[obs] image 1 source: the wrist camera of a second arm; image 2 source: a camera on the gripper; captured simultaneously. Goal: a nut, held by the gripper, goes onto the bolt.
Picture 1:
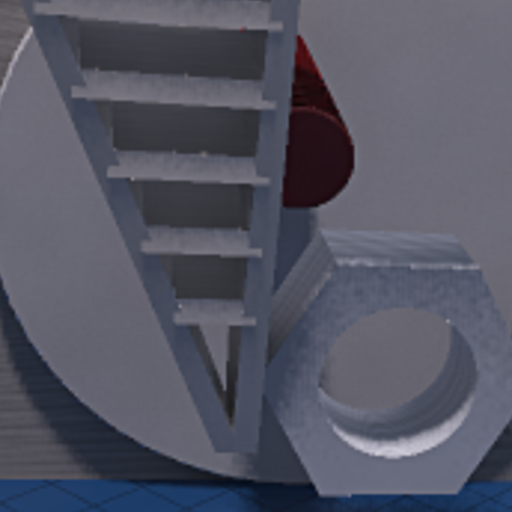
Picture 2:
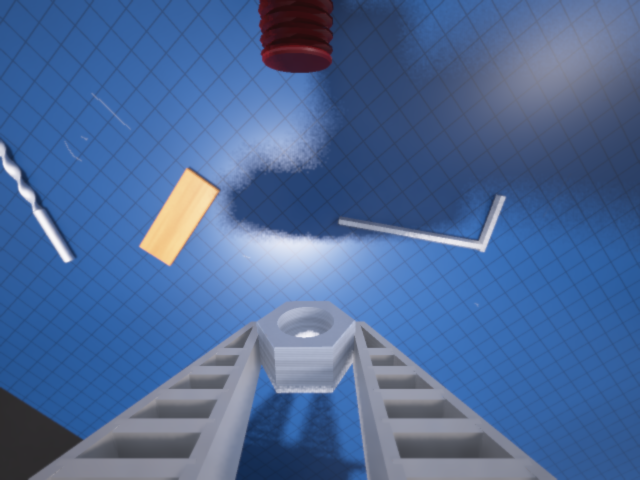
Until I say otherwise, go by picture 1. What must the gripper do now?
Swing the nut's back end 2.2° left and 3.1° to the far side, pivoting on its leading end. Shift the nut 0.5 mm left and 0.8 mm to the near side. Then guide it straight on.
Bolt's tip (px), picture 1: (302, 159)
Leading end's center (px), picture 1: (377, 340)
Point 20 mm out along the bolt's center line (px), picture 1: (319, 204)
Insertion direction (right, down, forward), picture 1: [-0.24, -0.39, 0.89]
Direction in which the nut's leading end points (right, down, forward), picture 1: [-0.26, -0.33, 0.91]
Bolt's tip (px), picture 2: (297, 64)
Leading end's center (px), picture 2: (305, 320)
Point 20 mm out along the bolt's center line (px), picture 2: (299, 158)
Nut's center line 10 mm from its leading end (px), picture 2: (306, 349)
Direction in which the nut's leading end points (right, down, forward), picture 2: [-0.01, -0.97, -0.25]
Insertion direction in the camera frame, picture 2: [0.00, -0.95, -0.31]
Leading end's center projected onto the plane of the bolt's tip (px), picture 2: (301, 64)
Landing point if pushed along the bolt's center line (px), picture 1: (307, 163)
